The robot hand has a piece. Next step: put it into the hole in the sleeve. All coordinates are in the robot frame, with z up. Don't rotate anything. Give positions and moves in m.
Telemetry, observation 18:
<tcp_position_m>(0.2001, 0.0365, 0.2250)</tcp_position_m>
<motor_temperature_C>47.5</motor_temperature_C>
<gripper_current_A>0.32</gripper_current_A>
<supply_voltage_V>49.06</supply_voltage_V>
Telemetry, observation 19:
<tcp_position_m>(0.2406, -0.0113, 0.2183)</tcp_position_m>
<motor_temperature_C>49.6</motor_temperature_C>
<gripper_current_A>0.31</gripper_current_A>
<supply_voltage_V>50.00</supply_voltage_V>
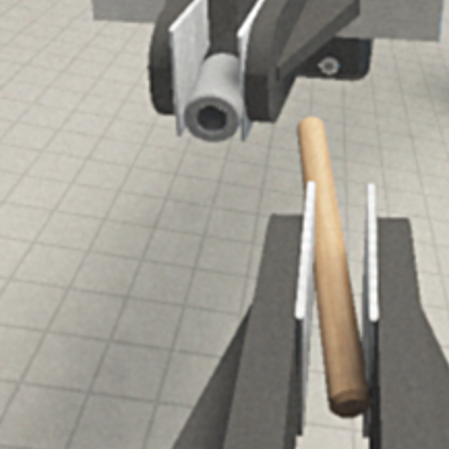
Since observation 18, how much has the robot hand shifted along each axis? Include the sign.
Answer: (0.0405, -0.0478, -0.0067)
